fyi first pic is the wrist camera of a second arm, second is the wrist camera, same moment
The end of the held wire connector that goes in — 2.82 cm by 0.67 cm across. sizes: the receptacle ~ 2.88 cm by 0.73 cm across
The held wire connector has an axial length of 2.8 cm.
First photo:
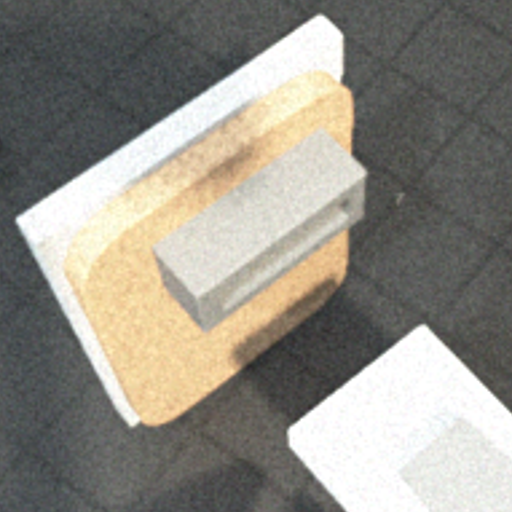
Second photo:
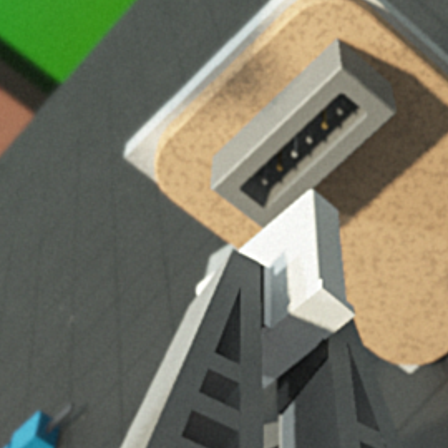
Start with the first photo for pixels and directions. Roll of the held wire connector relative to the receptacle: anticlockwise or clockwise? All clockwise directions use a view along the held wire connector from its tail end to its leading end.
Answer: clockwise

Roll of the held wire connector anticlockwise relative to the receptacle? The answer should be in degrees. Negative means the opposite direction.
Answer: -1.8
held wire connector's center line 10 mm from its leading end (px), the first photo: (398, 429)
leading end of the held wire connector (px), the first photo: (356, 383)

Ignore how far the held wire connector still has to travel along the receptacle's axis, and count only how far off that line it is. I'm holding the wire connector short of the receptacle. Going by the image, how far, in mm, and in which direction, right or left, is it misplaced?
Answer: 6 mm, left

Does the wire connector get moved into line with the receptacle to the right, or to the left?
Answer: right
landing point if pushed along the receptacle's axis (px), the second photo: (266, 167)
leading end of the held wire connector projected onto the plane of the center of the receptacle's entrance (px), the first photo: (252, 271)
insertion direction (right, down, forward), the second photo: [-0.03, -0.43, 0.90]
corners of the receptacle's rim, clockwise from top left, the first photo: (217, 294), (350, 196), (349, 218), (221, 313)
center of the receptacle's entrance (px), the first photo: (285, 254)
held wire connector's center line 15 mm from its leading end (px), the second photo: (267, 305)
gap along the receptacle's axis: 26 mm

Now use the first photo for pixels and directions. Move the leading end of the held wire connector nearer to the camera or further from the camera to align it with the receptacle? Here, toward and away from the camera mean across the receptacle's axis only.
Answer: further

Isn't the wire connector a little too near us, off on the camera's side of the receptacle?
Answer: Yes
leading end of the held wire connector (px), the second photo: (267, 249)

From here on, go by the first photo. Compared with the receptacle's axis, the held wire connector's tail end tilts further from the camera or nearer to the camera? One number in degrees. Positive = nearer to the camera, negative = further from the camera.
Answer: 0.0
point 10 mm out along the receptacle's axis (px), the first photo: (323, 295)
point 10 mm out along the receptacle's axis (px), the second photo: (304, 180)
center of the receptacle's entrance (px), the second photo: (302, 152)
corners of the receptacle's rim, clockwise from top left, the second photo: (237, 188), (341, 91), (369, 114), (265, 210)

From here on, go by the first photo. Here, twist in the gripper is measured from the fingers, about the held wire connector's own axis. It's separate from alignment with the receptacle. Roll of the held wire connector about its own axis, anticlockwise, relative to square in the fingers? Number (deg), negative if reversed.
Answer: -12.4

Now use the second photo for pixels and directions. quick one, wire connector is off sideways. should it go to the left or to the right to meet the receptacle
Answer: to the right

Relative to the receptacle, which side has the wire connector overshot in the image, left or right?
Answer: Left
